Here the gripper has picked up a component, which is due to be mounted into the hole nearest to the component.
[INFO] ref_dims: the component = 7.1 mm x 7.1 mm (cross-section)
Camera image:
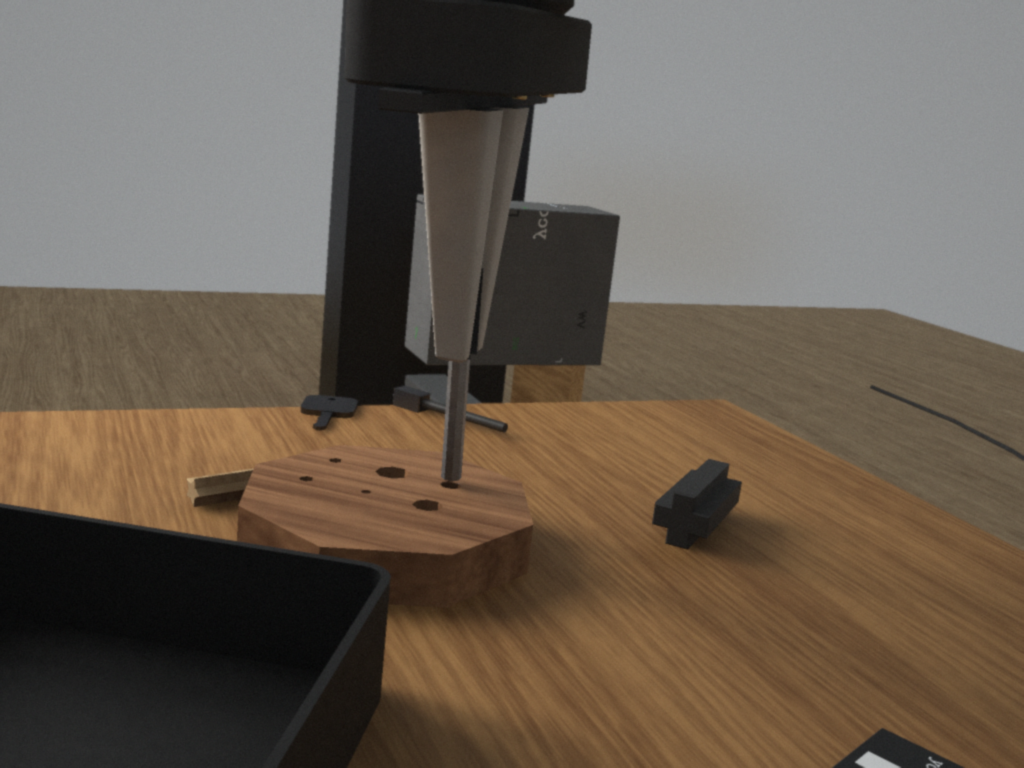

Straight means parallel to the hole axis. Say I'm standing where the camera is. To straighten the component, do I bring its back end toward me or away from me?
Away
